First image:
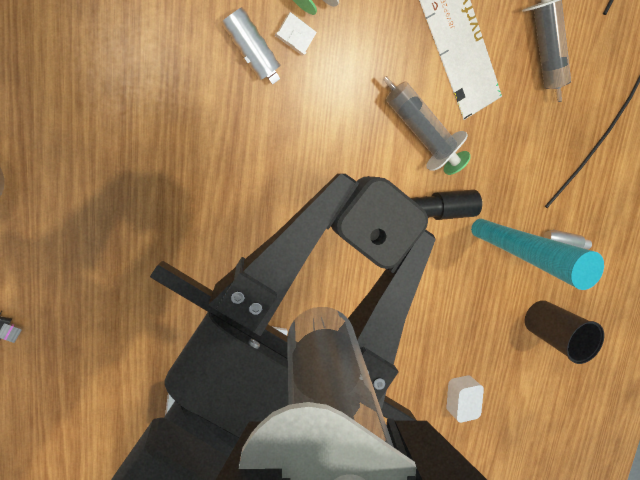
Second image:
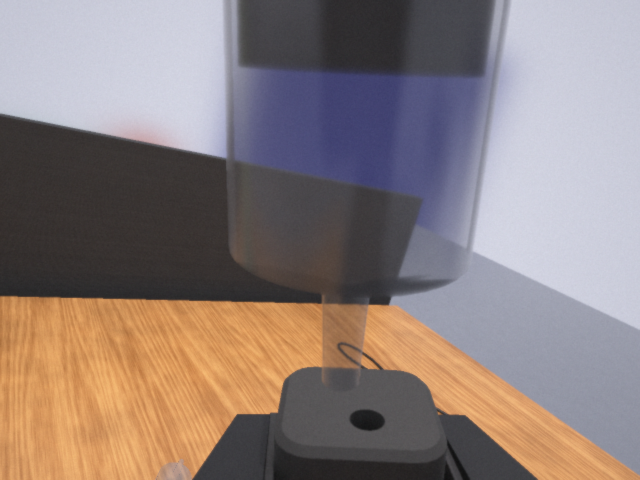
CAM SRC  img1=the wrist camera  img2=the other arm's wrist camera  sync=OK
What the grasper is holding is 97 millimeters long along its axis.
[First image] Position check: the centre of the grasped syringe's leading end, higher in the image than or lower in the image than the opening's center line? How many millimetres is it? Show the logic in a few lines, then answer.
Tip at (318, 320), opening at (378, 236)
Gap along the axis ≈ 29.3 mm
Pushed straight in, it lands at (309, 298)
Its miss has a component of 59.9 px toward the bottom of the picture
Scale that way ≈ 2.45 px/mm
Offset = 59.9 / 2.45 = 24.4 mm
Answer: lower, 24.4 mm

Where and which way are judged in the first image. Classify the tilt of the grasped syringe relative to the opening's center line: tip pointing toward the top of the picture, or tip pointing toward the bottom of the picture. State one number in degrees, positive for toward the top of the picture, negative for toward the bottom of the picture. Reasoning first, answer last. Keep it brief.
Tip at (318, 320)
50 mm back along its center line: (331, 398)
If it were straight, that would be at (342, 383)
The difference has a component of 15.2 px toward the bottom of the picture
At about 3.86 px/mm, that's 15.2 / 3.86 = 3.9 mm
Its back end leans asin(3.9 / 50) = 4° that way, so its tip points toward the top of the picture
Answer: +4

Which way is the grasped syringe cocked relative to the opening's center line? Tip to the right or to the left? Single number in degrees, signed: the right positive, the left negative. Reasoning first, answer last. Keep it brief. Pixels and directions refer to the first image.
Tip at (318, 320)
50 mm back along its center line: (331, 398)
If it were straight, that would be at (342, 383)
The difference has a component of 10.1 px to the left
At about 4.05 px/mm, that's 10.1 / 4.05 = 2.5 mm
Its back end leans asin(2.5 / 50) = 3° that way, so its tip points to the right
Answer: +3

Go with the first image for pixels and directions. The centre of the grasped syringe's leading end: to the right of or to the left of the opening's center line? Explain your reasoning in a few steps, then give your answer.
Tip at (318, 320), opening at (378, 236)
Gap along the axis ≈ 29.3 mm
Pushed straight in, it lands at (309, 298)
Its miss has a component of 68.5 px to the left
Scale that way ≈ 2.46 px/mm
Offset = 68.5 / 2.46 = 27.8 mm
Answer: left
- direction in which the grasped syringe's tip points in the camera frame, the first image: [-0.07, -0.22, 0.97]
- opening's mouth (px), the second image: (367, 419)
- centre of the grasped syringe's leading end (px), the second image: (340, 380)
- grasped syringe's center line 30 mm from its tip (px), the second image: (360, 60)
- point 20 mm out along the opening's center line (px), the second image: (373, 319)
